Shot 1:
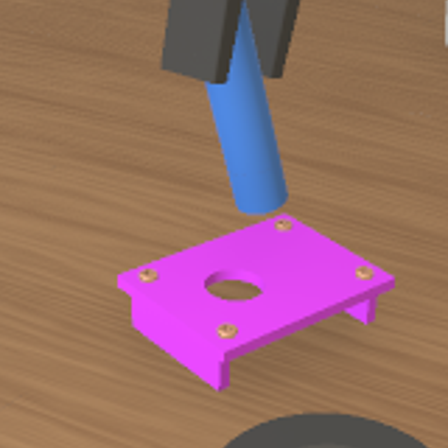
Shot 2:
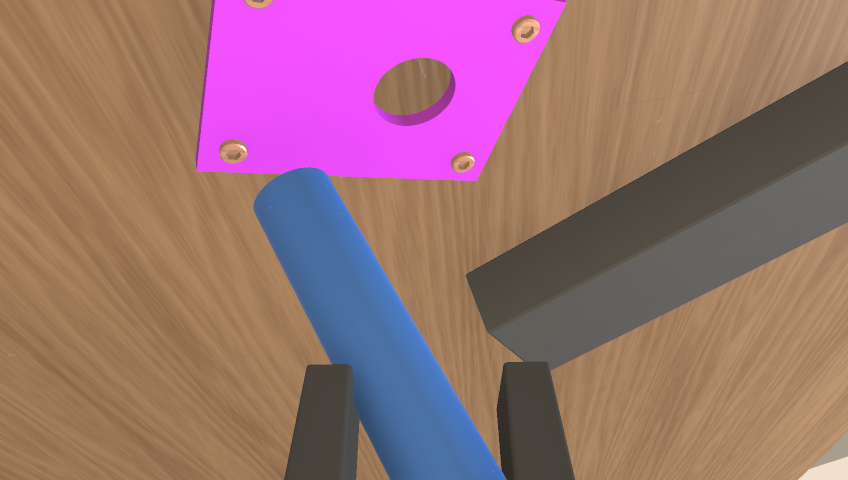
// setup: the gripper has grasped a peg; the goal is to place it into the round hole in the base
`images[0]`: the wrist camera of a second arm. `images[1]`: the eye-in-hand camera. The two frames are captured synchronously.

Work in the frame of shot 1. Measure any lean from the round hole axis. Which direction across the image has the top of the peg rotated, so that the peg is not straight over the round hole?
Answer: Left
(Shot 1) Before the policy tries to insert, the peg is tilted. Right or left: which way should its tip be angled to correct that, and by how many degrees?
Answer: Left, 13.5 degrees
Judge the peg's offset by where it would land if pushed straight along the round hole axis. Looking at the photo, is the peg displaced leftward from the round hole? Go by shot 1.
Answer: No
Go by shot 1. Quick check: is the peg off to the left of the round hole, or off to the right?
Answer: It's off to the right.
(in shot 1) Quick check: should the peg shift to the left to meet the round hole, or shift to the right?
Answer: It should shift to the left.
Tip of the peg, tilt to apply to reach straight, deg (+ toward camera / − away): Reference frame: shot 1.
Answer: 8.3°
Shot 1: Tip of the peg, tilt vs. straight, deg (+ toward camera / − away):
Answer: -8.3°
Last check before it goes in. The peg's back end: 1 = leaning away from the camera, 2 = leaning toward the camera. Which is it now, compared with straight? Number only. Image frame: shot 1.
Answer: 2
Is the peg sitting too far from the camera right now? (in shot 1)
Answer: Yes
